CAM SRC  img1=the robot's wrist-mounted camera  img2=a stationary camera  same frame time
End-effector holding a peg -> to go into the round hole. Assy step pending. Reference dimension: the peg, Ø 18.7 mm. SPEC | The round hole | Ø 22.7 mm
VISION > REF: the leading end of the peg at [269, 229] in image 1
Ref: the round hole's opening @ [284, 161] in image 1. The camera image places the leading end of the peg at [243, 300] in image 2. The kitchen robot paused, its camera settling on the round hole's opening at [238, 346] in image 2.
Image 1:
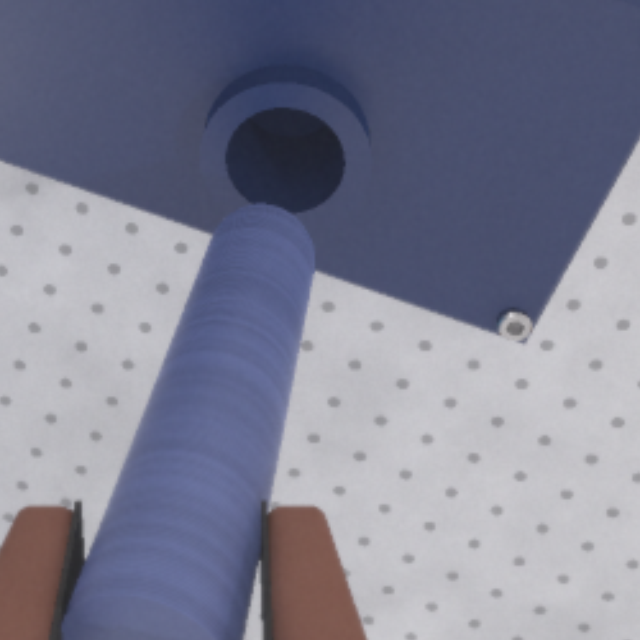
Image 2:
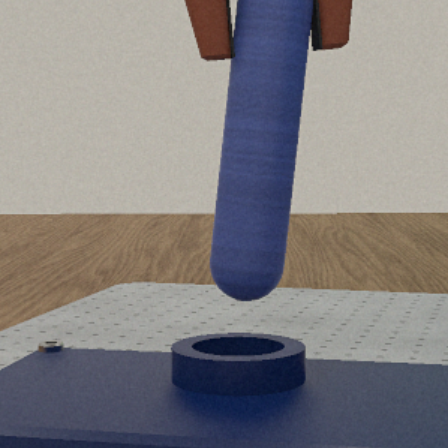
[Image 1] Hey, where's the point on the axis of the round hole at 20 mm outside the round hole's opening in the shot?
[280, 221]
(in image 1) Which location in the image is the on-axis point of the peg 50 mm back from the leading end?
[206, 450]
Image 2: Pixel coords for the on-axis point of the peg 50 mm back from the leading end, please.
[264, 100]
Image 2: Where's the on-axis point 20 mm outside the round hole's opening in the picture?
[237, 264]
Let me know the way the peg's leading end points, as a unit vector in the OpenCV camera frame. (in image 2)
[-0.11, 0.99, 0.07]
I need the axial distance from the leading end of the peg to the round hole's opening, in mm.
9.9 mm
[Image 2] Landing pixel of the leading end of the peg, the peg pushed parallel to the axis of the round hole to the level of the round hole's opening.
[243, 338]
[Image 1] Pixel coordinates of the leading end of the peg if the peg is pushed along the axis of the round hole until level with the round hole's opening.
[272, 199]
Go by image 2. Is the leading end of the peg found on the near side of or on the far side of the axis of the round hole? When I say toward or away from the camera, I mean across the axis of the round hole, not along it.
far side
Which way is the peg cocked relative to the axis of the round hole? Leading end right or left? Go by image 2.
left
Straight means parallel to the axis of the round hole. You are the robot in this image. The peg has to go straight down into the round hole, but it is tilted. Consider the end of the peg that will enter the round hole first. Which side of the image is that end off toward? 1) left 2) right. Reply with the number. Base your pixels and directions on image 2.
1
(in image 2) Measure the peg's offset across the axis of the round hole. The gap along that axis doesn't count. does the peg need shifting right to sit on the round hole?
no
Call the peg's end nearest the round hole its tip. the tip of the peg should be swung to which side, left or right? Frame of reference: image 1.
left
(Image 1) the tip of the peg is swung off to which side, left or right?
right
